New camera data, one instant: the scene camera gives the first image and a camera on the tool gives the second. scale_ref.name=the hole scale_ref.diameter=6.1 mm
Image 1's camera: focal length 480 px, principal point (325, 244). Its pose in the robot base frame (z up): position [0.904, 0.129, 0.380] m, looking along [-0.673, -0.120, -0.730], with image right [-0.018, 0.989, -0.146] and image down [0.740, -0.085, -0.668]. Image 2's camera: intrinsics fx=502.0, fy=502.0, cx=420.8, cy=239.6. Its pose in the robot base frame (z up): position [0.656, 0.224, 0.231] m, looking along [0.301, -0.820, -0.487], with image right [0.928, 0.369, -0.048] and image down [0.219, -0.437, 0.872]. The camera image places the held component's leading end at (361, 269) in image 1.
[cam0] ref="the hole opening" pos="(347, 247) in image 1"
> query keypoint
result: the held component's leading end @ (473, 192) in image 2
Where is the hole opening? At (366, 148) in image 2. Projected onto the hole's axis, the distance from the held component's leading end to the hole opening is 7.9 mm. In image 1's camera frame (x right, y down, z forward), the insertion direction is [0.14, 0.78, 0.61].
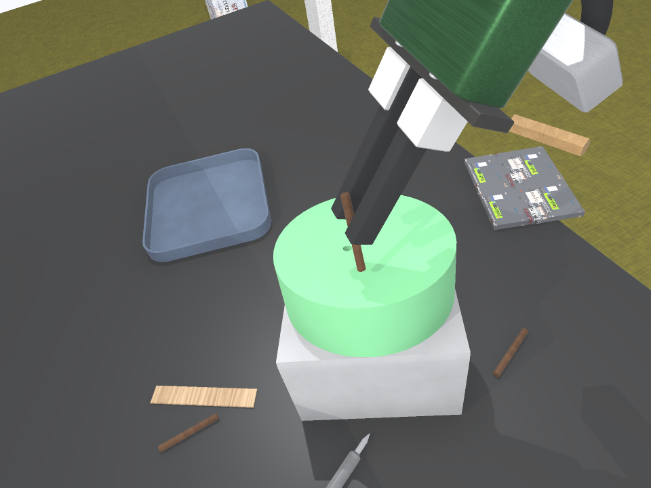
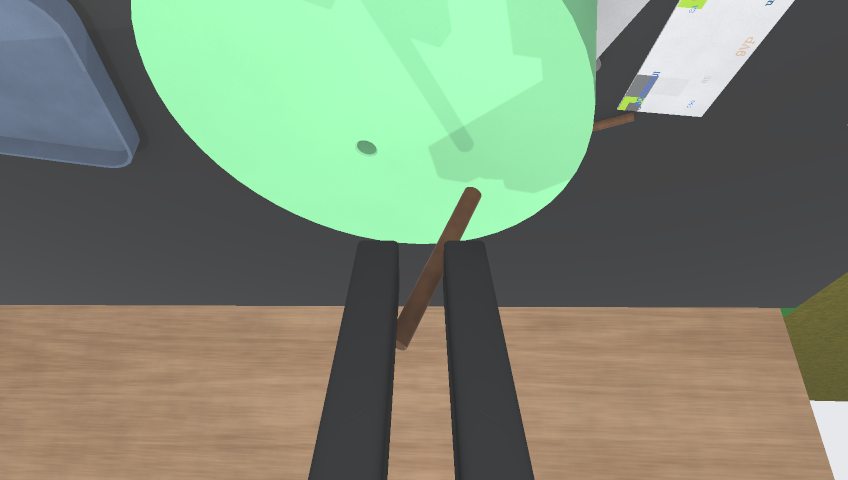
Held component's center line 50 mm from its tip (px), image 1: (345, 196)
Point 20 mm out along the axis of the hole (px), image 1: (343, 224)
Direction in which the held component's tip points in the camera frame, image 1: [0.22, 0.88, 0.42]
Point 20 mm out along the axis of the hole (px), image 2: (348, 199)
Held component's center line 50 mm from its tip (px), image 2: (399, 338)
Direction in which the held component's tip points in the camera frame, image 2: [0.42, -0.77, 0.48]
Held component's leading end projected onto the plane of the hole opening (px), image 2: (477, 172)
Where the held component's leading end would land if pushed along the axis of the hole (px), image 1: (362, 279)

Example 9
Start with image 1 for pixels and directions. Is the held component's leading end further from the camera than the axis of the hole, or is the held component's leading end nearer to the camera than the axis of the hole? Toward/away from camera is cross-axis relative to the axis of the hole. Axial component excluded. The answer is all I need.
Nearer

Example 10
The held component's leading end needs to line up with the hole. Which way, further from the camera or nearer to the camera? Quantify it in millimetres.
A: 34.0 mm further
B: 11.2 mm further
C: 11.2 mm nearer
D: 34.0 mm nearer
A

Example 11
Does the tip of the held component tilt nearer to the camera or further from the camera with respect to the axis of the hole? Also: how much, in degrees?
Nearer, 12 degrees

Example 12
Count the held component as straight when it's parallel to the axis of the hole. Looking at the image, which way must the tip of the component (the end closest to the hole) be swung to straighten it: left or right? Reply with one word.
left

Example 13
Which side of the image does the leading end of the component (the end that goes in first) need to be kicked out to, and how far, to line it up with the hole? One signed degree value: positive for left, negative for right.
4°
